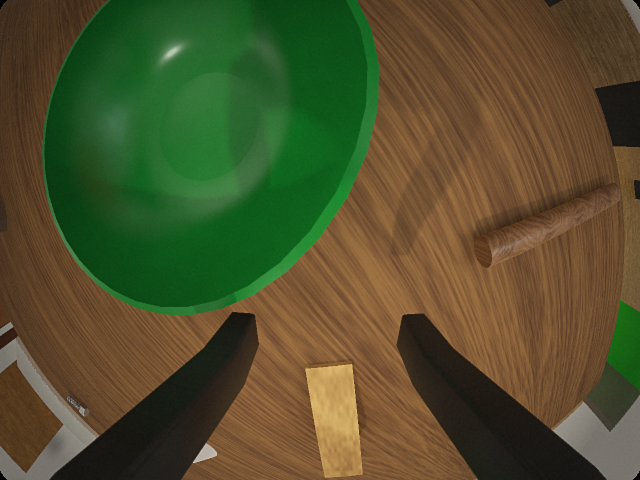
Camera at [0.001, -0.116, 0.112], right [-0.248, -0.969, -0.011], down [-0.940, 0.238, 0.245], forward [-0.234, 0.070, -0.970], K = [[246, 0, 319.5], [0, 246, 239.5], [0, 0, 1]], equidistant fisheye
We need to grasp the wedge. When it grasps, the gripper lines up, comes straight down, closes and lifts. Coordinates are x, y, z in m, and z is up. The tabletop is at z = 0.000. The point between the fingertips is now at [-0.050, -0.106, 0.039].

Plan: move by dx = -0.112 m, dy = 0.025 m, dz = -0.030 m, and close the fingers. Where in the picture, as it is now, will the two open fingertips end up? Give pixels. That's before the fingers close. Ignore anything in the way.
[293, 429] and [365, 429]

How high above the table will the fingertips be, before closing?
0.010 m

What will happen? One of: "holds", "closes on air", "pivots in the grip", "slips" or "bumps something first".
holds

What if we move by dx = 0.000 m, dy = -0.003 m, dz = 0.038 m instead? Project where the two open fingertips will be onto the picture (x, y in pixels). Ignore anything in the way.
[234, 413] and [445, 408]

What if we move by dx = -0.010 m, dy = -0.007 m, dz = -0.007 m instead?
[287, 338] and [414, 336]

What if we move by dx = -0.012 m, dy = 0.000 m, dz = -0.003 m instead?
[269, 351] and [399, 350]

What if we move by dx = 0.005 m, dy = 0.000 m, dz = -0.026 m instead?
[267, 288] and [382, 289]

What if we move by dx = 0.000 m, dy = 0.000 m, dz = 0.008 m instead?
[251, 344] and [405, 345]

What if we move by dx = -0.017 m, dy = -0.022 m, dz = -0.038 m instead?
[325, 306] and [420, 304]
